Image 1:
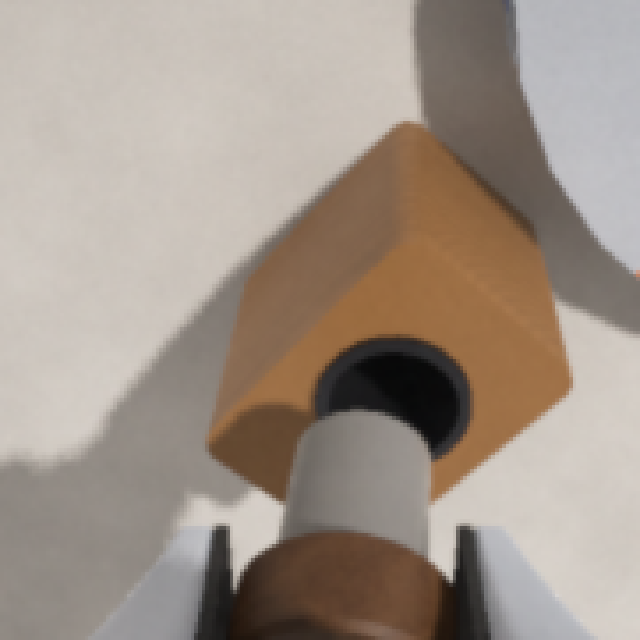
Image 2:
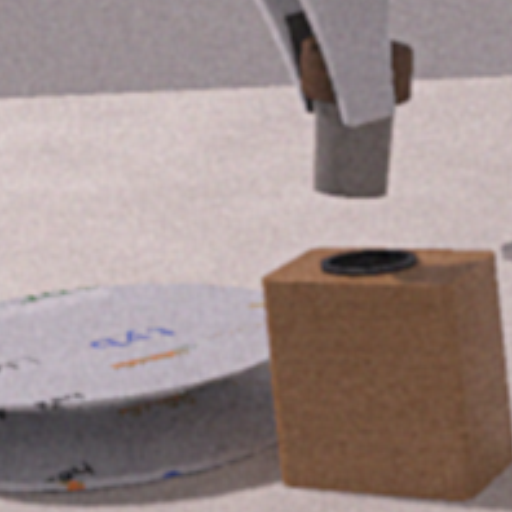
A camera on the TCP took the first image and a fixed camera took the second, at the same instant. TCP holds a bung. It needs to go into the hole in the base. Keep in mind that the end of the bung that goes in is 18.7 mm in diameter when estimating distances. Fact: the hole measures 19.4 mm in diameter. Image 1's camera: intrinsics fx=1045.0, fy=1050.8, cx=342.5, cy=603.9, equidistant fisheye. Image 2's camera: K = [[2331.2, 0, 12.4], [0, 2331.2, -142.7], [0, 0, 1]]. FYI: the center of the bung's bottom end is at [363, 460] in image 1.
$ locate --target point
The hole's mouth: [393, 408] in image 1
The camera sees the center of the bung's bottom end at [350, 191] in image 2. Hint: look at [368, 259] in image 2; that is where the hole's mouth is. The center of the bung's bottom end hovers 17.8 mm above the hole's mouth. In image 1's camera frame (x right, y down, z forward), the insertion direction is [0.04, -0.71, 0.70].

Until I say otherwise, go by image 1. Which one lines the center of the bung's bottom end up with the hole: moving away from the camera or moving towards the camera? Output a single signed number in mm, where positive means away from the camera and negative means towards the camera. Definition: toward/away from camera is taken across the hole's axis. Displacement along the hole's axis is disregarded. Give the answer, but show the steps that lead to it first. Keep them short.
Image 1: leading end at [363, 460], hole at [393, 408]
Image 2: leading end at [350, 191], hole at [368, 259]
Let g be the gap along the axis, d the offset away from image 1's camera, and s the offset to the right in image 1
s ≈ -4.0 mm
In image 1 it looks 6.8 mm out along the axis: 0.57 g + 0.82 d + 0.02 s = 6.8
In image 2 it looks 16.2 mm out along the axis: 0.97 g + 0.07 d + 0.22 s = 16.2
Solving: g = 17.9 mm, d = -4.1 mm
Answer: 4.1

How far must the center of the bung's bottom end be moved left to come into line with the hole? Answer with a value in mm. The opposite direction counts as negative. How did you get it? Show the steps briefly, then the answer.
Leading end at [363, 460], hole at [393, 408]
Gap along the axis ≈ 17.8 mm
Pushed straight in, it lands at [366, 385]
Its miss has a component of 27.8 px left
Scale that way ≈ 6.88 px/mm
Offset = 27.8 / 6.88 = 4.0 mm
Answer: -4.0

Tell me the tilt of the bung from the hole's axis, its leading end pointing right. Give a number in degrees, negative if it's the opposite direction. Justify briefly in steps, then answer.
Leading end at [363, 460]
20 mm back along its center line: [349, 582]
If it were straight, that would be at [358, 565]
The difference has a component of 8.6 px left
At about 8.48 px/mm, that's 8.6 / 8.48 = 1.0 mm
Its rear end leans asin(1.0 / 20) = 3° that way, so its leading end points right
Answer: 3

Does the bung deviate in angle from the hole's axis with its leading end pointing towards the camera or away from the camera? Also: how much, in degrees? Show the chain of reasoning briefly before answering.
Leading end at [363, 460]
20 mm back along its center line: [349, 582]
If it were straight, that would be at [358, 565]
The difference has a component of 18.1 px away from the camera
At about 6.16 px/mm, that's 18.1 / 6.16 = 2.9 mm
Its rear end leans asin(2.9 / 20) = 8° that way, so its leading end points towards the camera
Answer: 8° towards
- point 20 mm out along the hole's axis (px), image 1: [393, 495]
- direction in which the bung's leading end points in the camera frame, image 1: [0.09, -0.80, 0.59]
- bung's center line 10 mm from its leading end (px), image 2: [352, 149]
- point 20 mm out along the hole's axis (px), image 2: [359, 176]
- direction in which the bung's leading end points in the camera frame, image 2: [-0.04, 1.00, 0.07]
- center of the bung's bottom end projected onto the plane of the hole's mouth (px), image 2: [357, 264]
